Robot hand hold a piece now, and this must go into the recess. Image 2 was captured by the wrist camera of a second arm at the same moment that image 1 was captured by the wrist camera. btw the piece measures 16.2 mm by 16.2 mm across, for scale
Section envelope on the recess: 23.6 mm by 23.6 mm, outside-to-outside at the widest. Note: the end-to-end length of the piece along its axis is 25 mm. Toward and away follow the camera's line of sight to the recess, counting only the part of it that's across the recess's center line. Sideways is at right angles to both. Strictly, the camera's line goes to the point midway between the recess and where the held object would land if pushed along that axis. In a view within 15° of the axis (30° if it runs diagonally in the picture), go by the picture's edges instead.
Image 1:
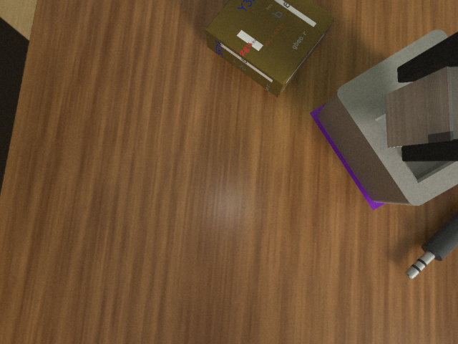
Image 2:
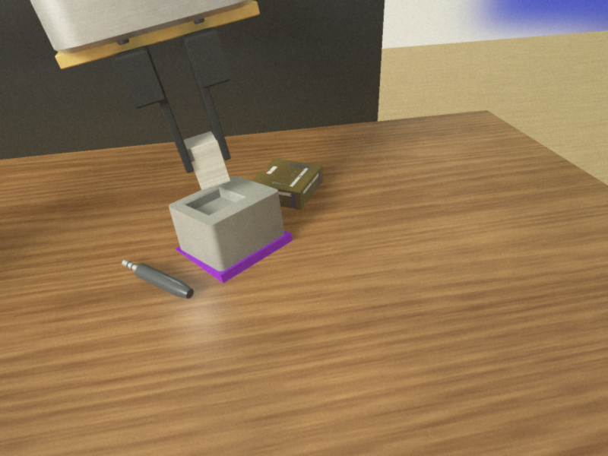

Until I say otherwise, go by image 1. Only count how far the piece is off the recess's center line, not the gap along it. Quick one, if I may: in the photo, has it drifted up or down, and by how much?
Up, 5.6 mm
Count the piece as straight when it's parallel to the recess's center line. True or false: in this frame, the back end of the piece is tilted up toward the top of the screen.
False
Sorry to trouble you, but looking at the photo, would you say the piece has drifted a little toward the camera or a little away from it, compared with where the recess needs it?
toward
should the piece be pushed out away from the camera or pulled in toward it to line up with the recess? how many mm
pushed out away from the camera, 8.2 mm
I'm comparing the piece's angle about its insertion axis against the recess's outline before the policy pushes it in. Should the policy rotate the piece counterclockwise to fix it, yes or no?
Yes.
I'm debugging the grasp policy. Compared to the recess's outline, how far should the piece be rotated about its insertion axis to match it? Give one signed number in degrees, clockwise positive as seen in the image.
-26°
